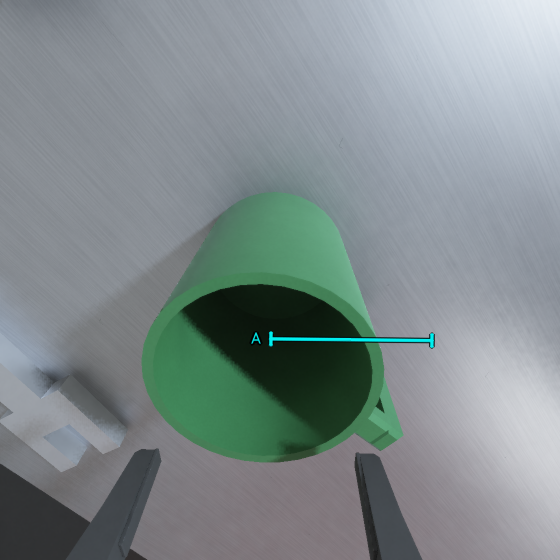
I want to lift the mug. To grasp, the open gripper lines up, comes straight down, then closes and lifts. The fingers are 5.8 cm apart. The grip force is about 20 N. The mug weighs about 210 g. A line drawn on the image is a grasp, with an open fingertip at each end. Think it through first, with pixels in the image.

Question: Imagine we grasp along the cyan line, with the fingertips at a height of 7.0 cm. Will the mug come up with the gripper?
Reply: Open fingertips: (270, 338) and (431, 340)
Way in: clear.
The fingers overlap it by 2.3 cm from their tips.
Width at the pads: 0.3 cm
Once gripped, the pads press on it about 5° from head-on.
Weight: about 210 g
Center of mass: (281, 306), 3.1 cm horizontally from the middle of where it's gripped
The pads can hold that.
Answer: Yes.
